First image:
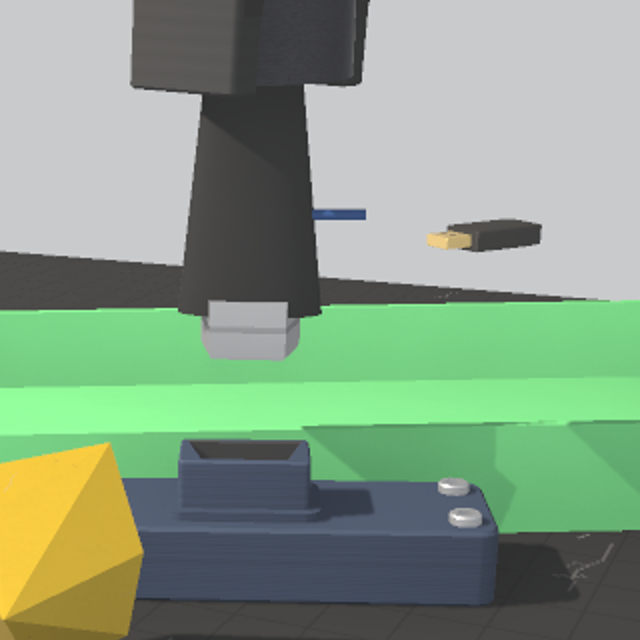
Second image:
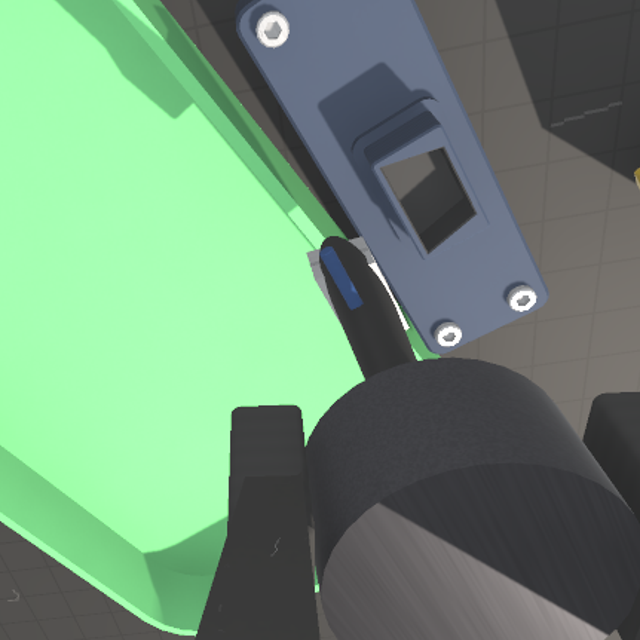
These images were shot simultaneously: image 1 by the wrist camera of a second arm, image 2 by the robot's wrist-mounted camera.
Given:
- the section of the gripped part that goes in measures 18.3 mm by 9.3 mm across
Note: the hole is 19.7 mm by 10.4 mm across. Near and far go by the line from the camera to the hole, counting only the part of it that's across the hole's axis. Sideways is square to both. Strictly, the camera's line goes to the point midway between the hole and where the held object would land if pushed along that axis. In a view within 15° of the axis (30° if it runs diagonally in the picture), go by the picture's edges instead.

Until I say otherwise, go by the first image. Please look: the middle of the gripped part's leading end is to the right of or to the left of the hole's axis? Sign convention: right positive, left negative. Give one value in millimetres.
0.4

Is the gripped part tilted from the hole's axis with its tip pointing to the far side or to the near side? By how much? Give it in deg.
3° to the far side

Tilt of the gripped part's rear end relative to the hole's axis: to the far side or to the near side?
Near side

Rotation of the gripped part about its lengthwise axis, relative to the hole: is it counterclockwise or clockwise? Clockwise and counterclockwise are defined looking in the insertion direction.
Clockwise

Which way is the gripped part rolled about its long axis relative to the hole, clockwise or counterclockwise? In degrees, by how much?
3° clockwise

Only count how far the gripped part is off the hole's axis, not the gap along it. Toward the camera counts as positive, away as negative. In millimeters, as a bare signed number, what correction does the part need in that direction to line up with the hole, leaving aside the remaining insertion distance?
17.9

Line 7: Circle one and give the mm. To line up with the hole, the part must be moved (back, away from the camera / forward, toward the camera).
Forward, toward the camera, 17.9 mm
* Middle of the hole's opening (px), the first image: [244, 449]
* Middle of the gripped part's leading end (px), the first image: [248, 353]
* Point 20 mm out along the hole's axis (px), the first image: [246, 338]
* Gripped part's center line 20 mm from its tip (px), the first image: [250, 244]
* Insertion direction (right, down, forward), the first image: [0.01, 0.93, 0.36]
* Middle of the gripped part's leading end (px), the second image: [353, 278]
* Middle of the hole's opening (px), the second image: [432, 197]
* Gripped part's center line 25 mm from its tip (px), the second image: [386, 359]
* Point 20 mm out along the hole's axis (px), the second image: [463, 246]
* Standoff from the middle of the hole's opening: 13.1 mm
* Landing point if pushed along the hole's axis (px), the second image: [342, 245]
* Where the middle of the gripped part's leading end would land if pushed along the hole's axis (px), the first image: [247, 421]
